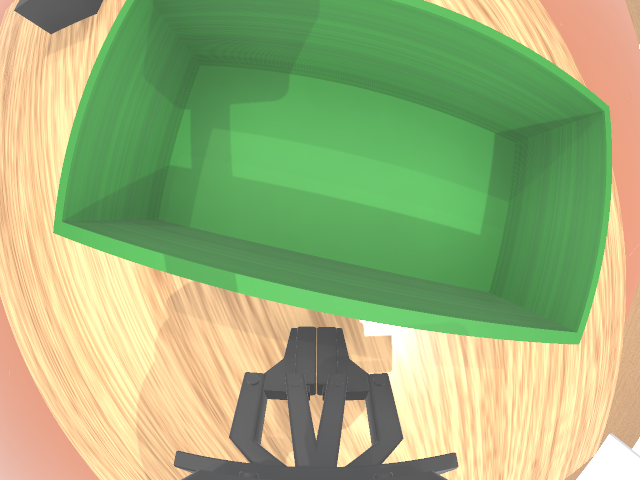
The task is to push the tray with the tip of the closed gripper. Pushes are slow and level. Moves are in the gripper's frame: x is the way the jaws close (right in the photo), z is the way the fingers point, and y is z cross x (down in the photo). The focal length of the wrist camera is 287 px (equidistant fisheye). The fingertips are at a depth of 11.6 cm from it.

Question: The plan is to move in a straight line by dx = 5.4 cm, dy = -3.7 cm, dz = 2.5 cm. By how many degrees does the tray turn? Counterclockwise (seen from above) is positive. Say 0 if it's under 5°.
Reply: 20
